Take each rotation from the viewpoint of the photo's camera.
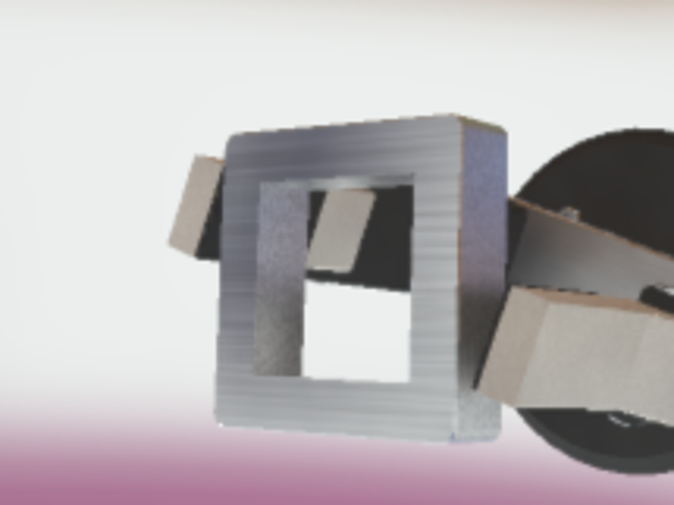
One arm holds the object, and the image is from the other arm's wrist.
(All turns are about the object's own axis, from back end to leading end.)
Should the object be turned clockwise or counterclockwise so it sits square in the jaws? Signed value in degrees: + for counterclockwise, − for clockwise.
-20

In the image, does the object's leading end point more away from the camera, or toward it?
Toward

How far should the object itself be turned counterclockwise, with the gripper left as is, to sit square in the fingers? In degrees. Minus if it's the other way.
-20
